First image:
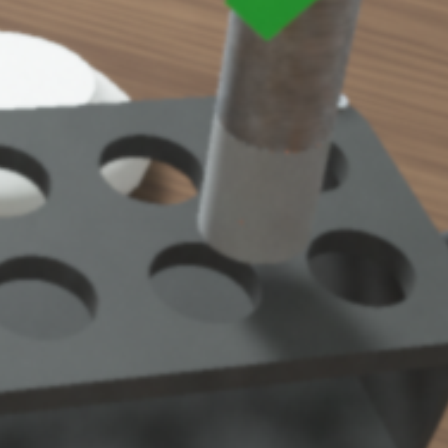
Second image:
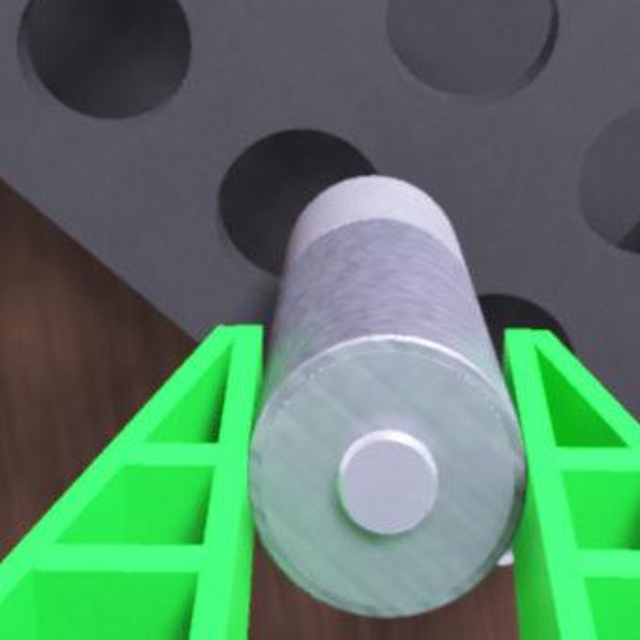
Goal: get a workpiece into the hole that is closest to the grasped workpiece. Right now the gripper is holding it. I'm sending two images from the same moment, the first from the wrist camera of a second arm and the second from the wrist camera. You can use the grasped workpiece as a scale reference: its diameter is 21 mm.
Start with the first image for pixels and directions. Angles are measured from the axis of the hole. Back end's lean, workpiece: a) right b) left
b
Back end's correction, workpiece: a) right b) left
a
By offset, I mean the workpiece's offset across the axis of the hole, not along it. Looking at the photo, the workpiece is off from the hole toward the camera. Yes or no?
No
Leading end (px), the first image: (253, 228)
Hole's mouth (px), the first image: (205, 281)
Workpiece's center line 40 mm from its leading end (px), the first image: (287, 47)
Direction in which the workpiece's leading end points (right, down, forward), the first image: [-0.04, 0.75, 0.66]
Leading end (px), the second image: (372, 262)
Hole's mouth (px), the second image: (301, 213)
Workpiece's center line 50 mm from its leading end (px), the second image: (381, 393)
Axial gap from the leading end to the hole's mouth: 9.5 mm
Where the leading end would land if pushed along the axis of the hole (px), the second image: (370, 238)
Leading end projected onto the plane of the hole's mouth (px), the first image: (242, 265)
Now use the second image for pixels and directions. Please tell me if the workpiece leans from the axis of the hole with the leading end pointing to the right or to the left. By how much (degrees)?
Right, 1 degree
